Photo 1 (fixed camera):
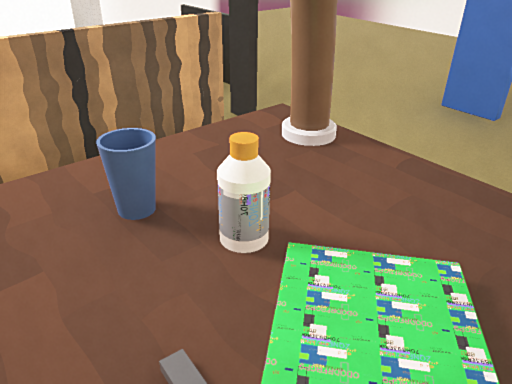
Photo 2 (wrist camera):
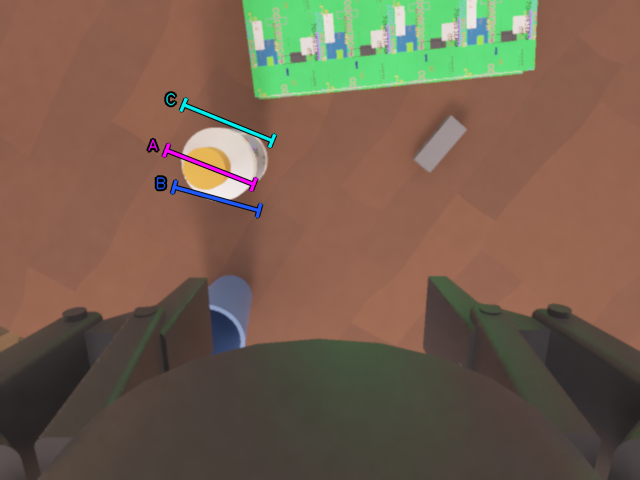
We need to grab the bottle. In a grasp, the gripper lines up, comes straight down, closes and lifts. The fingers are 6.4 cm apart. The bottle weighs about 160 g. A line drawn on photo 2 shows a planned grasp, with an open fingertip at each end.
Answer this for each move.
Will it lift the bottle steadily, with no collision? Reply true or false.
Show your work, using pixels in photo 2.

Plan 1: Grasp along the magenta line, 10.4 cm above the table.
Open fingertips: (166, 150) and (253, 184)
Way in: clear.
The fingers overlap it by 1.7 cm from their tips.
Width at the pads: 2.7 cm
Once gripped, the pads press on it head-on.
Weight: about 160 g
Center of mass: (227, 162), 0.0 cm horizontally from the middle of where it's gripped
The pads can hold that.
Answer: true
